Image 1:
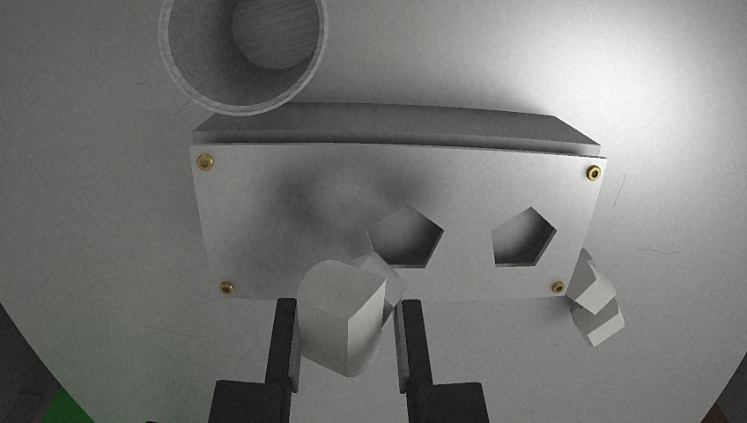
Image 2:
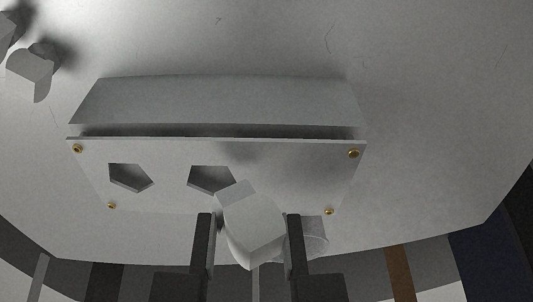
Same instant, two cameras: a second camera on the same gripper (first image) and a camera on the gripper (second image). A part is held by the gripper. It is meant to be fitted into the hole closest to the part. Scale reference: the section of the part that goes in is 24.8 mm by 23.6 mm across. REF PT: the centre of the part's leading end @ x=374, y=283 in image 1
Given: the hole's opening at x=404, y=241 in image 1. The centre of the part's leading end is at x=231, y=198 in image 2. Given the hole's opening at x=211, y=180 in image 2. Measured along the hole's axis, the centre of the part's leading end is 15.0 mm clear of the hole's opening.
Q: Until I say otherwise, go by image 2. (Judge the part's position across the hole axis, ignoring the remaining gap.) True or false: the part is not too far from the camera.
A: True

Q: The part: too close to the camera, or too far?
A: Too close

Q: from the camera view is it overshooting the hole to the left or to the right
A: to the right

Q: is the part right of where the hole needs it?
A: yes

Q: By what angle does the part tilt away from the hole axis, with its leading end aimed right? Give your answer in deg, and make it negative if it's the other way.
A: -30
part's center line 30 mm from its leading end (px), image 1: x=323, y=339
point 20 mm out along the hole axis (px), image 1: x=411, y=275
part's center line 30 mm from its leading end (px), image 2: x=266, y=252
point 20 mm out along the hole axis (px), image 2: x=207, y=215
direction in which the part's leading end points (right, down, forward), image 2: [-0.52, -0.65, 0.55]
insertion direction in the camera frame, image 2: [-0.02, -0.73, 0.69]
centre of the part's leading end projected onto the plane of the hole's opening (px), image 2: x=232, y=172
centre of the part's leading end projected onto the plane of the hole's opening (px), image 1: x=372, y=257
